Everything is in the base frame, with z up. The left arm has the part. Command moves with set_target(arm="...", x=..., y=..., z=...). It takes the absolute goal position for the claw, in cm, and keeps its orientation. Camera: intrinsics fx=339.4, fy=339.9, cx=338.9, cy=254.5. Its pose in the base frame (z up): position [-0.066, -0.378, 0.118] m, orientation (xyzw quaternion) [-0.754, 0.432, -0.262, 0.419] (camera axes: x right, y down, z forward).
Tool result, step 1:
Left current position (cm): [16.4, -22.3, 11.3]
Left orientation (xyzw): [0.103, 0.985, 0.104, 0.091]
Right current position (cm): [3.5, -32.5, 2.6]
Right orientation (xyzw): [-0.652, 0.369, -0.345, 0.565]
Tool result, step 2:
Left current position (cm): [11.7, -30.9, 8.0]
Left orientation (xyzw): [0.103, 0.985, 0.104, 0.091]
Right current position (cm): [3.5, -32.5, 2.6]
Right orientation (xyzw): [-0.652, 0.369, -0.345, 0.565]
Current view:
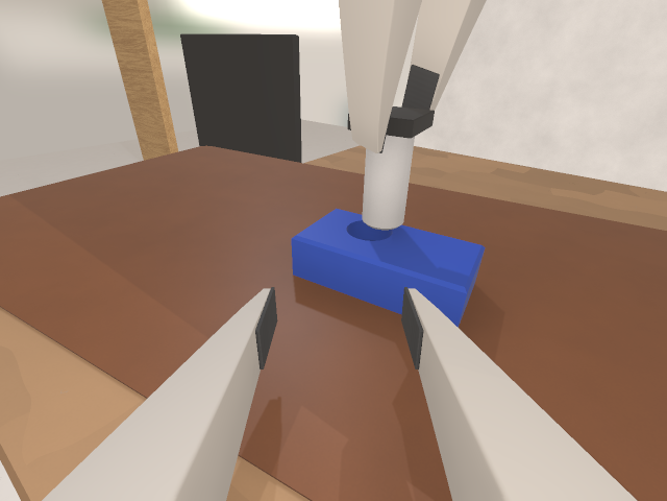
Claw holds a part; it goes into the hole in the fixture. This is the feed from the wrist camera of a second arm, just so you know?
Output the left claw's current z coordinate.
8.0
